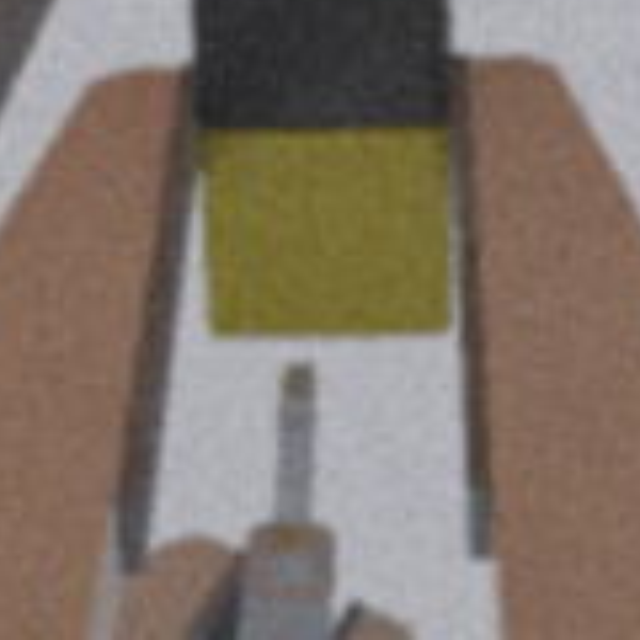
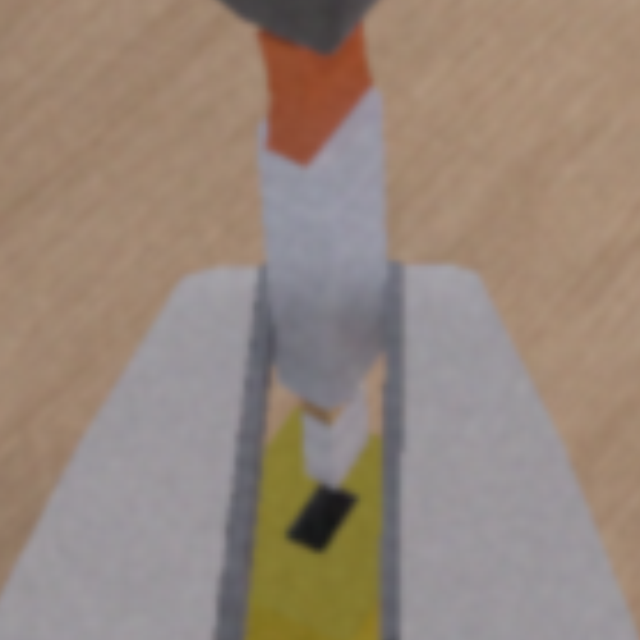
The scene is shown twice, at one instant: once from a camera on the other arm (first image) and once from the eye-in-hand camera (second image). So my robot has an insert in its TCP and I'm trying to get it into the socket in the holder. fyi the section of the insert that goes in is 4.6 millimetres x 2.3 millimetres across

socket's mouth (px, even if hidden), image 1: [337, 248]
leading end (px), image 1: [298, 381]
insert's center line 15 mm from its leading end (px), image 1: [288, 595]
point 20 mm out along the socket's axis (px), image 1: [347, 520]
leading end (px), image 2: [337, 462]
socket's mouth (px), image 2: [321, 516]
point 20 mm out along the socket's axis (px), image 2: [305, 328]
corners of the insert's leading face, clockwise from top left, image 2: [340, 437], [362, 448], [335, 489], [312, 477]
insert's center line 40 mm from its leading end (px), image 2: [317, 77]
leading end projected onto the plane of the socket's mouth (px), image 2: [344, 541]
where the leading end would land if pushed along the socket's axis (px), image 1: [293, 260]
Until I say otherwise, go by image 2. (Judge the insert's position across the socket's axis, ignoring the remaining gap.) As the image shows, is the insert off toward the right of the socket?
Yes
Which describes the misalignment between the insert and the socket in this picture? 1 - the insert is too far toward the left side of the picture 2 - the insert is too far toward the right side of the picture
2
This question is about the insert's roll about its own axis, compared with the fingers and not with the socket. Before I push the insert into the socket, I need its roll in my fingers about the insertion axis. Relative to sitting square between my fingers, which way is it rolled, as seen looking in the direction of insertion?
Clockwise
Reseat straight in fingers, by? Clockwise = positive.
-31.2°
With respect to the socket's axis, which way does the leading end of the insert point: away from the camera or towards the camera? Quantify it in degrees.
away, 6.2°
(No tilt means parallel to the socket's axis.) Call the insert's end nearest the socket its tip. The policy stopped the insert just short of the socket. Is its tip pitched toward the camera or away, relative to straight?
Its tip is pitched away from the camera.
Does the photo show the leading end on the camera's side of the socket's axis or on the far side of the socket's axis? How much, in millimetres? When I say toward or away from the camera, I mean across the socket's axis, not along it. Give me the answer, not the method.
camera's side, 2.4 mm
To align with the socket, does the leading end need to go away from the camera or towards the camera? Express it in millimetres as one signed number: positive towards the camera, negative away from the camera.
-2.4
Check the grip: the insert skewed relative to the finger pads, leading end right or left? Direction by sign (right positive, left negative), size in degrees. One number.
0.0
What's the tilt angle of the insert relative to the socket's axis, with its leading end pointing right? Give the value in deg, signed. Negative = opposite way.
-0.9
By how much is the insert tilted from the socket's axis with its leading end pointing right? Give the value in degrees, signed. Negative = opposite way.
-0.9
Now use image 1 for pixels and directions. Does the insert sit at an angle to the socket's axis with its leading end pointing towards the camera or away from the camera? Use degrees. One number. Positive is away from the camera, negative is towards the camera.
4.2
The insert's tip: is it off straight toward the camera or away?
Away, by 4.2°.
